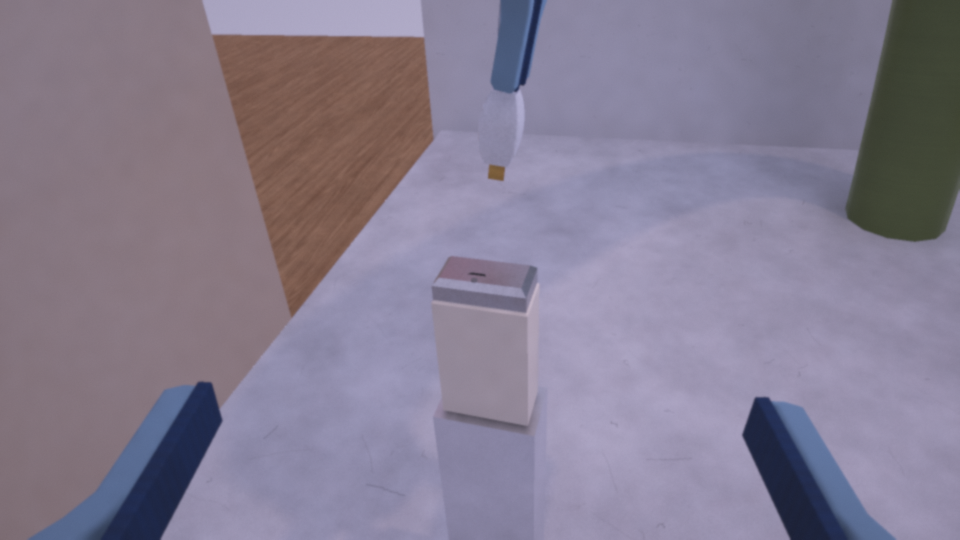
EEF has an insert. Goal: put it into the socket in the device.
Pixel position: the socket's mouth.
(477, 274)
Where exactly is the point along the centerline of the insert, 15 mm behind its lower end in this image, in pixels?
(500, 133)
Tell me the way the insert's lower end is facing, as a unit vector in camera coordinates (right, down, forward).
[-0.09, 0.86, 0.50]
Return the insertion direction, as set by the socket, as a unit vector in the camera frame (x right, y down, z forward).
[0.05, 0.83, 0.56]
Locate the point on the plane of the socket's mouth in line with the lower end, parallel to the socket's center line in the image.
(497, 235)
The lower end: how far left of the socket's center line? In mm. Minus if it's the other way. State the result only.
-7.0
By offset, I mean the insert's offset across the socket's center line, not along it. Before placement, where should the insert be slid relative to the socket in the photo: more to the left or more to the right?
It should be slid more to the left.
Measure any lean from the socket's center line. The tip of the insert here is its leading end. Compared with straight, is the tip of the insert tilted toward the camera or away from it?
The tip is tilted 3.6° toward the camera.
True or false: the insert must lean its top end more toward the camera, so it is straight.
True
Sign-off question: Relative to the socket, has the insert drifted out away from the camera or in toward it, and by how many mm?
Out away from the camera, 22.6 mm
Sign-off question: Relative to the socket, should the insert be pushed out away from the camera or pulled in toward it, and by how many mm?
In toward the camera, 22.6 mm
